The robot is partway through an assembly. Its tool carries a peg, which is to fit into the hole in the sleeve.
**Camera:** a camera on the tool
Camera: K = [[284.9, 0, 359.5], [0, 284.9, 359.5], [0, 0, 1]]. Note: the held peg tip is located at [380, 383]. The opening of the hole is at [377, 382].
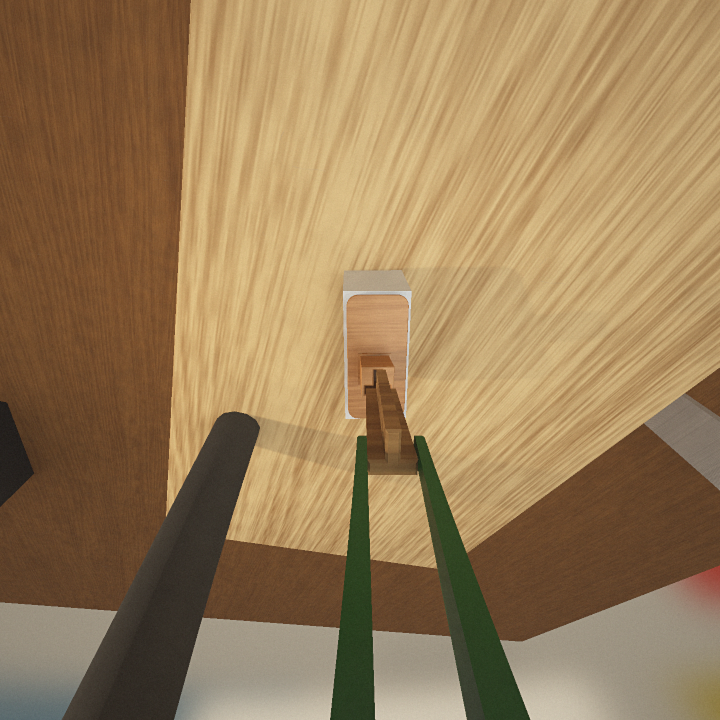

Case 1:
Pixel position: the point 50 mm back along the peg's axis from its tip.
[386, 415]

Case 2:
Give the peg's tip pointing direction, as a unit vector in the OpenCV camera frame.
[0.01, -0.24, 0.97]

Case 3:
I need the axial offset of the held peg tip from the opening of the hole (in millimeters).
32.7 mm

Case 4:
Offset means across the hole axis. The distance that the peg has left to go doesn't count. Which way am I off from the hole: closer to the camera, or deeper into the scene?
Closer to the camera.

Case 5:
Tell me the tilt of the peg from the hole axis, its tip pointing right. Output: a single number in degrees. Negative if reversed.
2

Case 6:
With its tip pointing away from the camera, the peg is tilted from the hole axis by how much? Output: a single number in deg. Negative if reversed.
2
